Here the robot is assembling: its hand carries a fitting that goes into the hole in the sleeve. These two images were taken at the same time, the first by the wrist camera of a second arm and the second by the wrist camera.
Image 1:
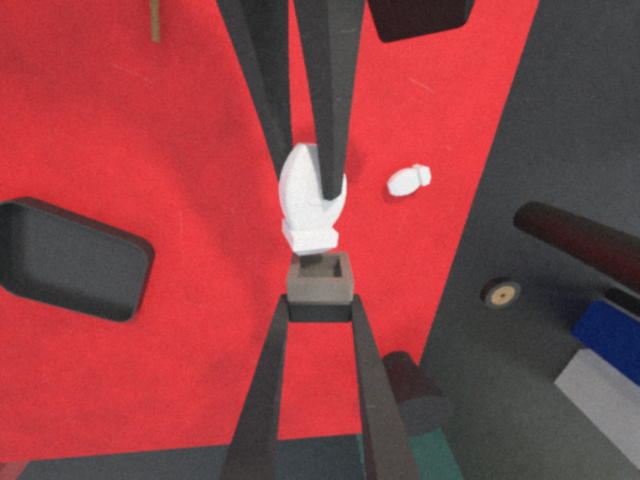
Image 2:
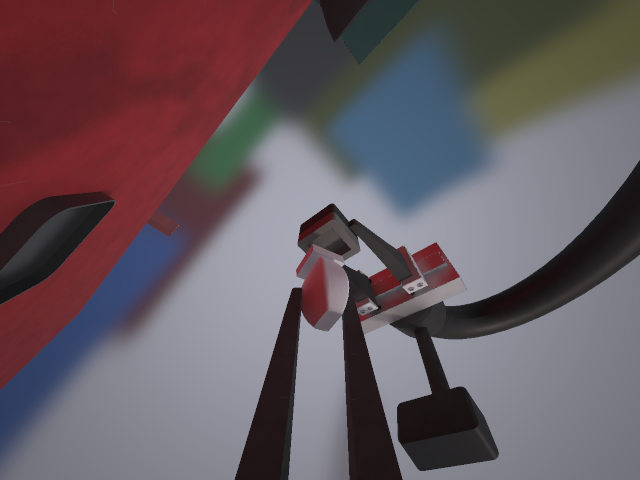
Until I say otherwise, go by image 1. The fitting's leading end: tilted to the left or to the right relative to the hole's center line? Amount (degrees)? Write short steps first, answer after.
Leading end at (307, 247)
30 mm back along its center line: (312, 186)
If it were straight, that would be at (305, 185)
The difference has a component of 7.0 px to the right
At about 2.34 px/mm, that's 7.0 / 2.34 = 3.0 mm
Its rear end leans asin(3.0 / 30) = 6° that way, so its leading end points to the left
=> Left, 6°
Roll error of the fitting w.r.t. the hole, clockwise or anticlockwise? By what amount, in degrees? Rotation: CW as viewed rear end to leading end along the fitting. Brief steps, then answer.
Across its leading end, its midline runs from (295, 248) to (318, 246)
Matched to the hole, that would run from (295, 246) to (319, 248)
So it's rolled about 22° anticlockwise
=> Anticlockwise, 22°
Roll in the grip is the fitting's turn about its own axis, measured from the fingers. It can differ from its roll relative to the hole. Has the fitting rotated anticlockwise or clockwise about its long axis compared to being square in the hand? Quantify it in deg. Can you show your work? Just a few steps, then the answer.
Across its leading end, its midline runs from (295, 248) to (318, 246)
Square in the fingers, that would run from (298, 251) to (315, 243)
So it's rolled about 29° clockwise
=> Clockwise, 29°
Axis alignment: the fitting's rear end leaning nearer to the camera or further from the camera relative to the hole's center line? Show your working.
Leading end at (307, 247)
30 mm back along its center line: (312, 186)
If it were straight, that would be at (305, 185)
The difference has a component of 0.7 px nearer to the camera
At about 0.49 px/mm, that's 0.7 / 0.49 = 1.4 mm
Its rear end leans asin(1.4 / 30) = 3° that way, so its leading end points further from the camera
=> Nearer
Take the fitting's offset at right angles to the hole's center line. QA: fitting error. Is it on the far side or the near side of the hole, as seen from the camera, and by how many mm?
Far side, 2.9 mm
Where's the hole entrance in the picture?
(319, 265)
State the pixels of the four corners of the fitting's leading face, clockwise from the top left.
(292, 243), (314, 240), (323, 252), (299, 255)
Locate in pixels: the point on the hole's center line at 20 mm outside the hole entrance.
(319, 227)
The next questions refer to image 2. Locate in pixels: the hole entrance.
(329, 247)
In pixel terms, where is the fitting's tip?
(318, 257)
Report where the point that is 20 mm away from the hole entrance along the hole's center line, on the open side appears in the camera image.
(329, 268)
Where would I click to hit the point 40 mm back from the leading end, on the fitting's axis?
(326, 309)
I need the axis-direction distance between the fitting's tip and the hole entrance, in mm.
8.6 mm
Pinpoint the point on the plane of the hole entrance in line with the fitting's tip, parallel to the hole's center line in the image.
(318, 249)
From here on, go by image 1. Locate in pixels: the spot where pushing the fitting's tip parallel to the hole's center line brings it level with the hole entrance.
(307, 263)
